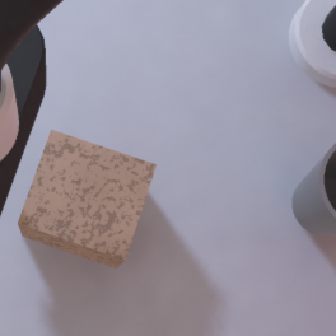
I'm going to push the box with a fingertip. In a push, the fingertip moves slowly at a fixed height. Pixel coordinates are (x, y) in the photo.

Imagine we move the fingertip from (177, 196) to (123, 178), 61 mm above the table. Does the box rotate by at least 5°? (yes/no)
yes
